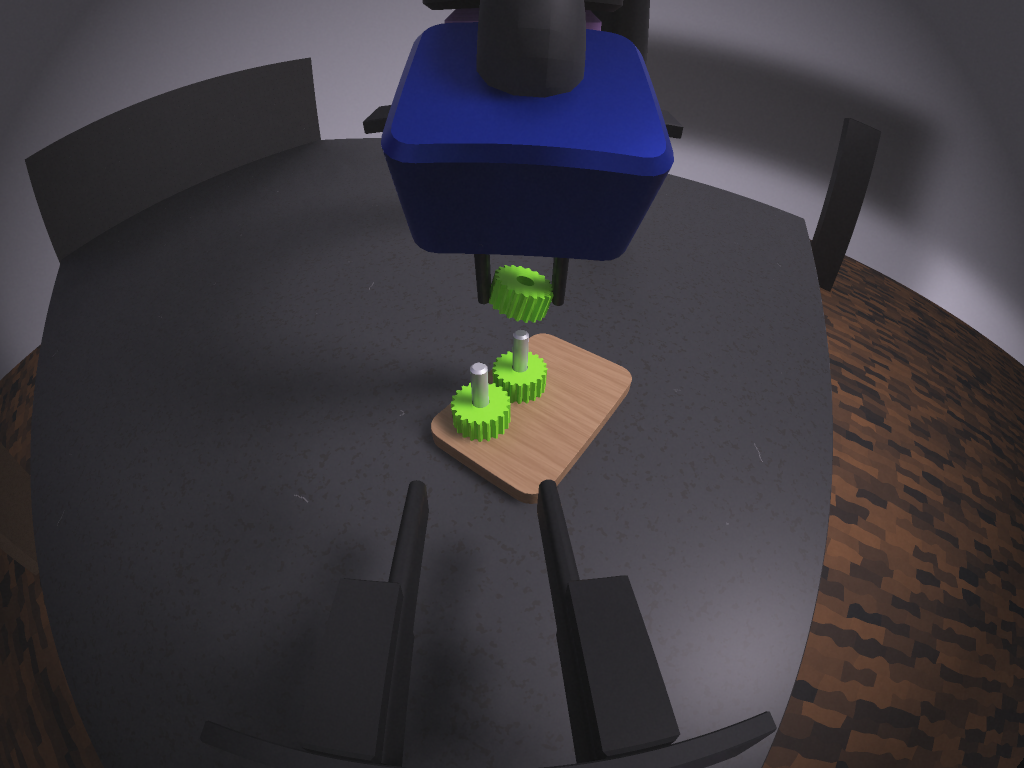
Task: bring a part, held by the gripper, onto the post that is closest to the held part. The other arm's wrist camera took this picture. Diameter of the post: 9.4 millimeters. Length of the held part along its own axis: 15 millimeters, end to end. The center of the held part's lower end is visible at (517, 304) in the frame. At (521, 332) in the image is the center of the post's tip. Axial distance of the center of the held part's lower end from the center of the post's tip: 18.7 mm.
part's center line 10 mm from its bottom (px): (522, 289)
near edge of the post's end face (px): (521, 336)
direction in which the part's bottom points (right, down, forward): [-0.27, 0.72, 0.64]
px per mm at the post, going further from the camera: 1.0
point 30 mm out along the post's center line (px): (522, 287)
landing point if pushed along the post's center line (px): (516, 331)
